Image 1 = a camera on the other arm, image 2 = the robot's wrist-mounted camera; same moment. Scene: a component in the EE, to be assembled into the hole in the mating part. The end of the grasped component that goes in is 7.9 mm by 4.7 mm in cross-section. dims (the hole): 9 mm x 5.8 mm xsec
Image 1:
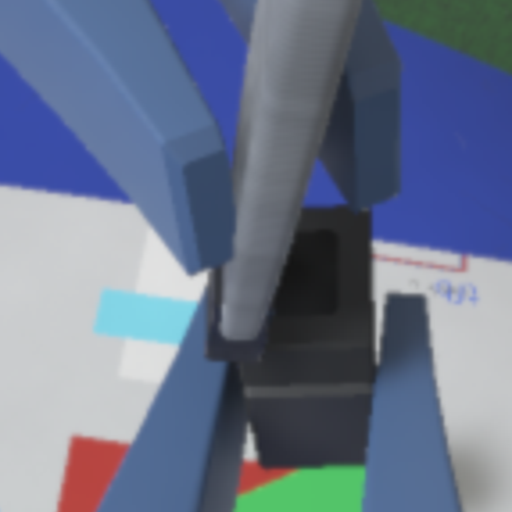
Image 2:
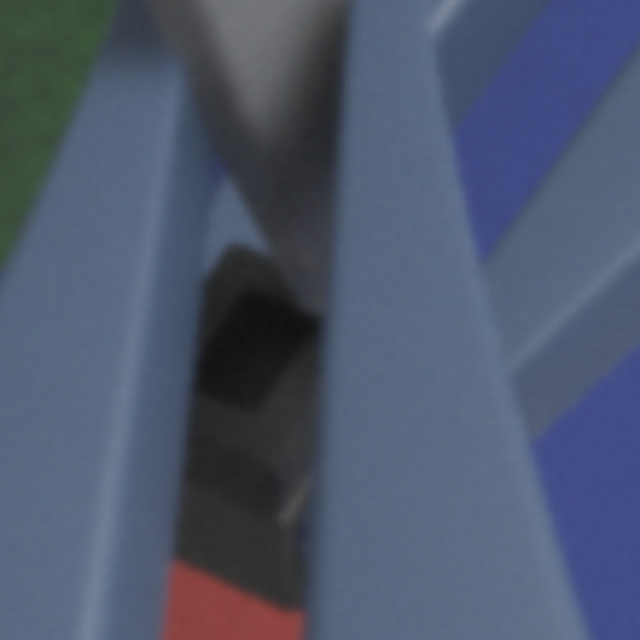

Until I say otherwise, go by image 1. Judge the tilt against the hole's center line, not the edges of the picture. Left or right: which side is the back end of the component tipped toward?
Right

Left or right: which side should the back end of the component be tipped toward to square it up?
Left

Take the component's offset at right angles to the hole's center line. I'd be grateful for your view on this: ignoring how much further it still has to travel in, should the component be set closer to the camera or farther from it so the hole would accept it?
farther

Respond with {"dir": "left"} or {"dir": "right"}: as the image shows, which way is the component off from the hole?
{"dir": "left"}

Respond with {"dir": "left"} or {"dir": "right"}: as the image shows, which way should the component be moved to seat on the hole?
{"dir": "right"}

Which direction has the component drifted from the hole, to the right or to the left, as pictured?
It has drifted to the left.

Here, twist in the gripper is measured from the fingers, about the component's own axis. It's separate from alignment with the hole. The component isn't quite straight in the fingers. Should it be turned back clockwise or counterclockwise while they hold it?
It should be turned back counterclockwise, 24 degrees.

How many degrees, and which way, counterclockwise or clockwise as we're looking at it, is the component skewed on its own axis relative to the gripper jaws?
24 degrees clockwise
